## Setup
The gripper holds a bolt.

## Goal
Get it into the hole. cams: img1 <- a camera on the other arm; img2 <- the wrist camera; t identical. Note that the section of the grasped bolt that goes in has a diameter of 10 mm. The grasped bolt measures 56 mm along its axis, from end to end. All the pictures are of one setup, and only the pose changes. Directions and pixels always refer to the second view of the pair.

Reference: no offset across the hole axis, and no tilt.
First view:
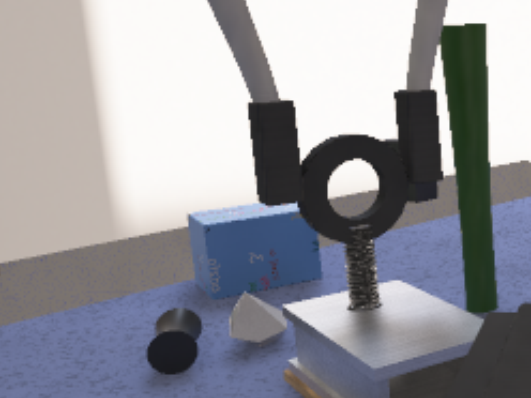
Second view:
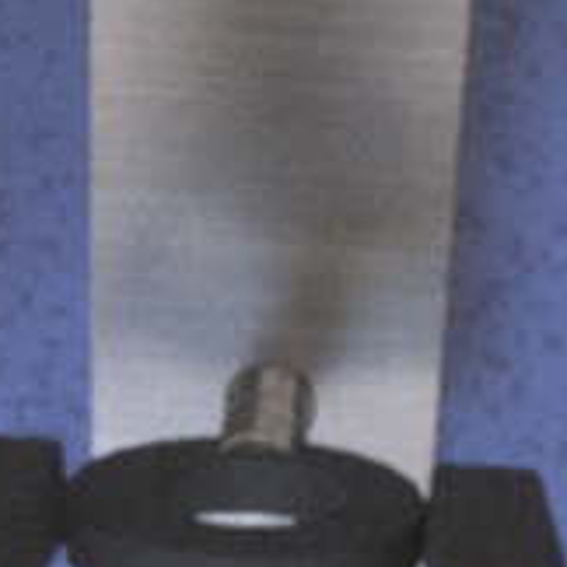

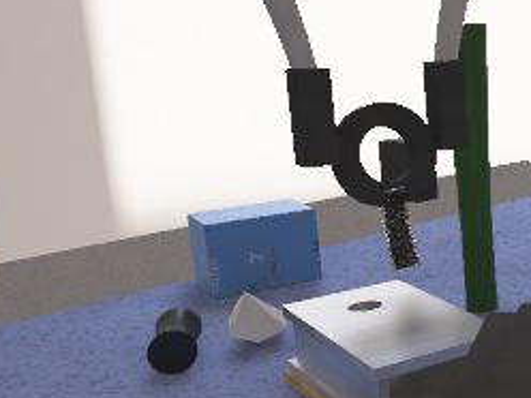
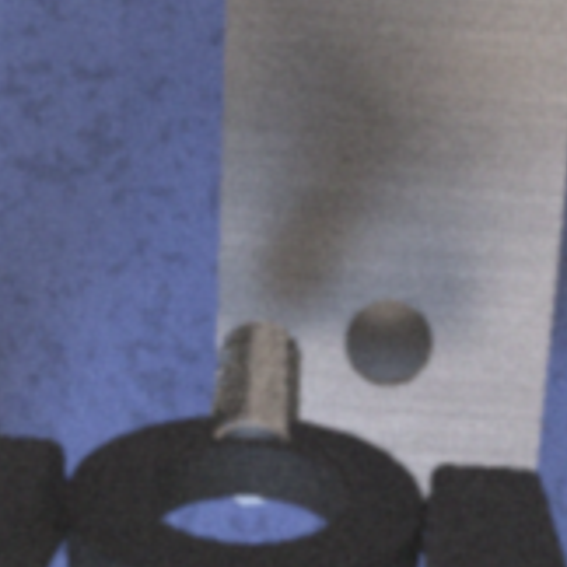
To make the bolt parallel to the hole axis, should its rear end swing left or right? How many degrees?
left, 1 degree

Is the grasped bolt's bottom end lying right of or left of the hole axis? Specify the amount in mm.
left, 15 mm

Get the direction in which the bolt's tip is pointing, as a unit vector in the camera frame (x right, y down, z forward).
[-0.05, -0.52, 0.85]

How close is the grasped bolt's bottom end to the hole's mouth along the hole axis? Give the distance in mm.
10 mm
